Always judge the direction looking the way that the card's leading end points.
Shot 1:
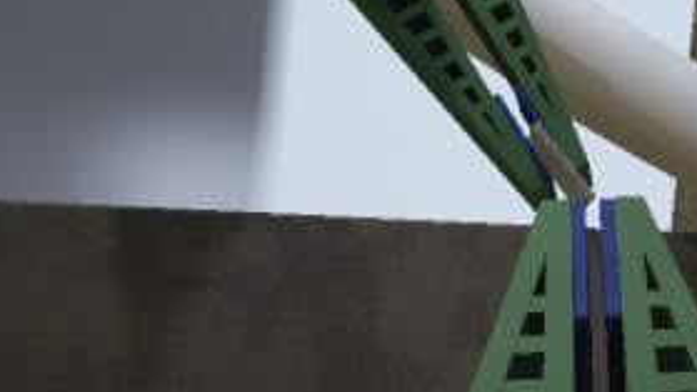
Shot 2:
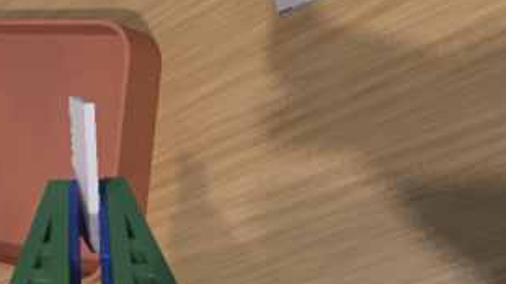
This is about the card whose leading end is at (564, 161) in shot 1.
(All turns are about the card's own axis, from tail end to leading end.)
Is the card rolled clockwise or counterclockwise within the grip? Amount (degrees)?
clockwise, 8°
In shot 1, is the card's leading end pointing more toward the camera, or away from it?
toward
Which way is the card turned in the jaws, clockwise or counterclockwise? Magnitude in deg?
clockwise, 8°
